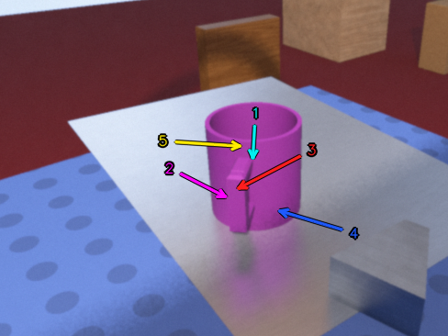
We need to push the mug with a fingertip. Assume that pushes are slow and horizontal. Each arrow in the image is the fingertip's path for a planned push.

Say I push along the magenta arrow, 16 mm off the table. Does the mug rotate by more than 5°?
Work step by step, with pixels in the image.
The push goes from (181, 174) to (225, 196).
In the image, it goes mostly right.
The center of mass is at (254, 174). Projected to the push's height, it's at (254, 191).
The push's line passes below the center of mass.
Pushing right, below the center of mass, turns it counterclockwise.
Answer: Yes
